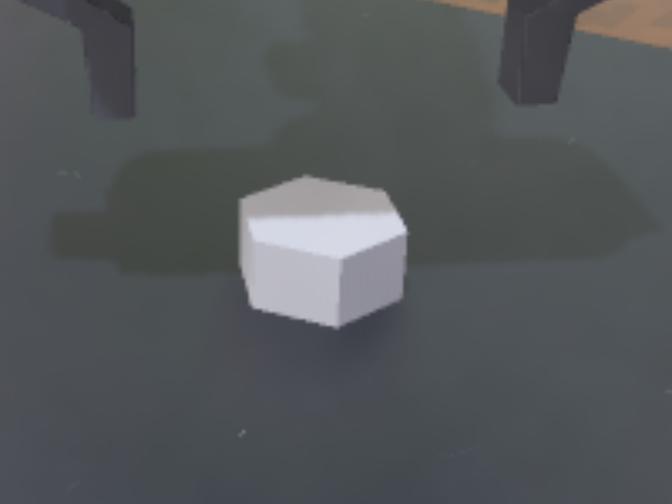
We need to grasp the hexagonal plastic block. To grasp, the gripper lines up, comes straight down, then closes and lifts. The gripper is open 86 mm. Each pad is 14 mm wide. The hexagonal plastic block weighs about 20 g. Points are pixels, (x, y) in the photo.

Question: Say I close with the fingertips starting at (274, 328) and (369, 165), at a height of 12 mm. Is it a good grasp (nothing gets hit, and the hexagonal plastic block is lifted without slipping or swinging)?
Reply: Yes.
